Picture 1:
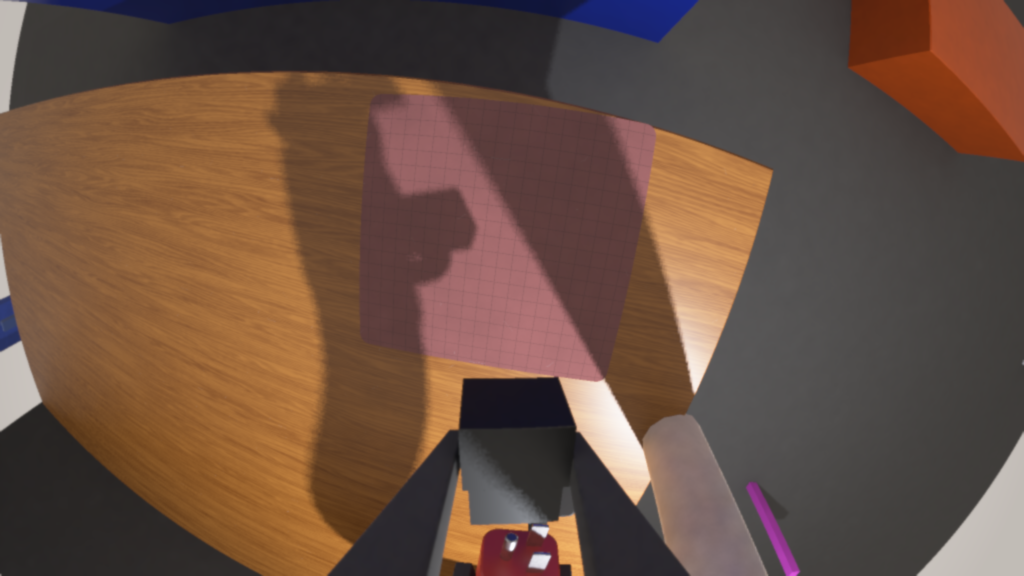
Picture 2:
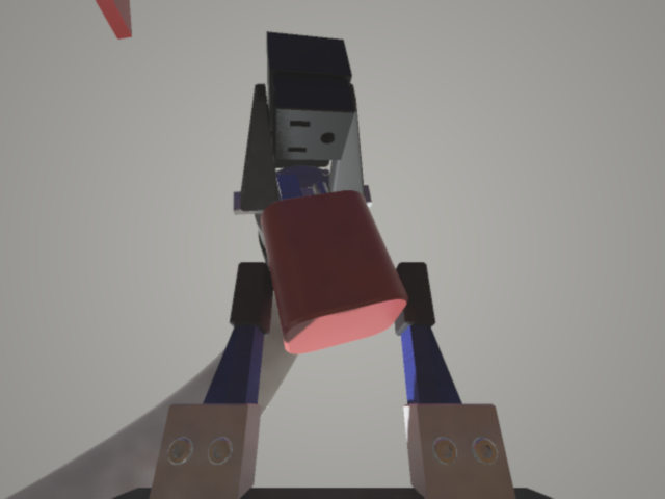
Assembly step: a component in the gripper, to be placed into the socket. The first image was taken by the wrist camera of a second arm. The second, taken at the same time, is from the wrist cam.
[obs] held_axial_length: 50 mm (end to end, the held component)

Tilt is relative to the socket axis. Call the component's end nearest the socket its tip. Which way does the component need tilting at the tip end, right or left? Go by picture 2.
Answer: Right
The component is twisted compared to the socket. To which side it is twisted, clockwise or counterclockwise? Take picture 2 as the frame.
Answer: Counterclockwise
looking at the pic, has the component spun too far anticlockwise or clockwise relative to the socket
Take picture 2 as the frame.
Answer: anticlockwise
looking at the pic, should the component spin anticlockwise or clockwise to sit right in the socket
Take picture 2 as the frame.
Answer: clockwise
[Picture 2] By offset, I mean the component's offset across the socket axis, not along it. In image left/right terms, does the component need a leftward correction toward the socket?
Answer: No
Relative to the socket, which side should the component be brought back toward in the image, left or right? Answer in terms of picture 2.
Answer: Right
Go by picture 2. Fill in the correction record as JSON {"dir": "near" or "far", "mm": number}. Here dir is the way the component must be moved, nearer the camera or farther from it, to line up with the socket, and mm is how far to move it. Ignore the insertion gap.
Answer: {"dir": "far", "mm": 1}
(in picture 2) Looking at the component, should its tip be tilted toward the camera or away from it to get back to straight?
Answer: toward
